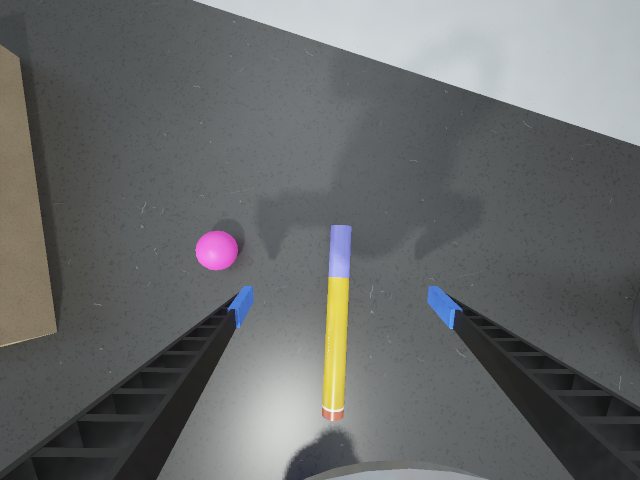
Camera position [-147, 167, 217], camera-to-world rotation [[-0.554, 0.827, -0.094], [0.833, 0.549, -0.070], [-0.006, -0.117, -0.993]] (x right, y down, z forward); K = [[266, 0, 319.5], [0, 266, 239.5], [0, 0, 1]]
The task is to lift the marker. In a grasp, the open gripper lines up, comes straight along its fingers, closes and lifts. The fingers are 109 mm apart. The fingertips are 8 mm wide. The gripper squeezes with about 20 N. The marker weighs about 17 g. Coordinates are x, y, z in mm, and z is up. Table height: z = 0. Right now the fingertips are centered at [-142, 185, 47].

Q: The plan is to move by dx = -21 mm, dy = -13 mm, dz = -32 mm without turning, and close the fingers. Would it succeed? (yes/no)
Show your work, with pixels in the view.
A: Open fingertips: [267, 256] and [411, 257]
Their height above the table: 15 mm
Way in: clear.
The fingers overlap it by 2 mm from their tips.
They meet a corner or a slope.
That's too steep for friction to hold.
Answer: no

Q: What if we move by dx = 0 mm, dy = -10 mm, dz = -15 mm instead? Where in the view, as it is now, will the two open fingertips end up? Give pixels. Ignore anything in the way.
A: [246, 283] and [406, 283]

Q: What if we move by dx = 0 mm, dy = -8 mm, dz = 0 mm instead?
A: [242, 286] and [416, 286]

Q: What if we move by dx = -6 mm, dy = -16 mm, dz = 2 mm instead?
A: [237, 271] and [412, 271]
